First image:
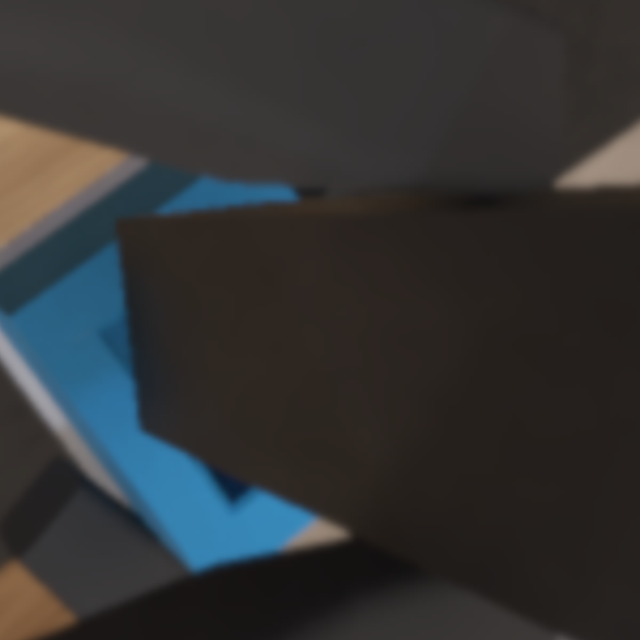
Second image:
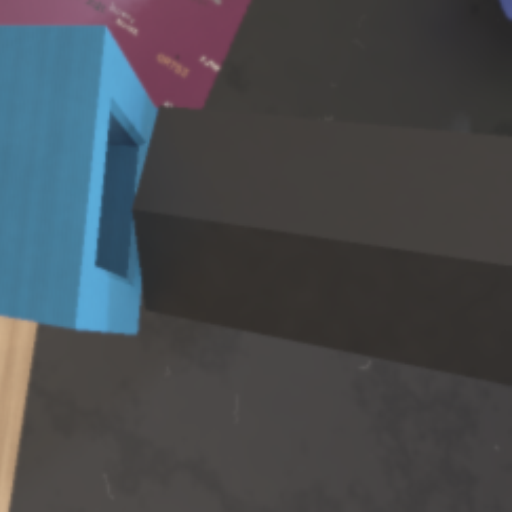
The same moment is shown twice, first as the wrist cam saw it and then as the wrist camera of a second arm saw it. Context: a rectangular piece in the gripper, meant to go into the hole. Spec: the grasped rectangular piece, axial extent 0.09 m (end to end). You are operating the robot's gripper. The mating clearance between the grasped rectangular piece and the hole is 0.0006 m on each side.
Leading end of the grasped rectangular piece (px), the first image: (203, 314)
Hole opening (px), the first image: (237, 368)
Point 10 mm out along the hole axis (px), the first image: (267, 382)
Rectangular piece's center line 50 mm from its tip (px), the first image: (438, 356)
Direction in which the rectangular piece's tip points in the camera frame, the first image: [-0.38, 0.01, 0.93]
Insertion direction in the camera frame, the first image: [-0.34, -0.02, 0.94]
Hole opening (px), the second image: (123, 199)
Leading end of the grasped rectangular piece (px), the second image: (152, 210)
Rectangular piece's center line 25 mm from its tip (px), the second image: (456, 255)
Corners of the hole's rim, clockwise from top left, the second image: (111, 104), (144, 147), (133, 280), (96, 264)
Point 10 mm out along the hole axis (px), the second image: (238, 210)
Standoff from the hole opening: 2 mm
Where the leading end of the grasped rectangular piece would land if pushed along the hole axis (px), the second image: (133, 208)
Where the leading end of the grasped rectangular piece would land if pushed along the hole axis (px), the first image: (199, 312)
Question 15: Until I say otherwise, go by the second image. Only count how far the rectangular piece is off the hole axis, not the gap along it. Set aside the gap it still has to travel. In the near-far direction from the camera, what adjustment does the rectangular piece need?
Move it nearer the camera.
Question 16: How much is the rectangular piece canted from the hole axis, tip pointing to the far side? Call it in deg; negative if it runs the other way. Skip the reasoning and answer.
1
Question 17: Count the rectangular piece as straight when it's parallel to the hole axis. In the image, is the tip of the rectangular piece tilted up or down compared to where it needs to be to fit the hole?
up
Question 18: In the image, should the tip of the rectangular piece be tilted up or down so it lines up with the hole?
down
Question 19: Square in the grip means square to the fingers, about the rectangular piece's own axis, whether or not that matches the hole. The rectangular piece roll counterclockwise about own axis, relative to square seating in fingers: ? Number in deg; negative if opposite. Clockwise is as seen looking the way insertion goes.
8
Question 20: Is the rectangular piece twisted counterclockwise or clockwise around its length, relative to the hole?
Clockwise
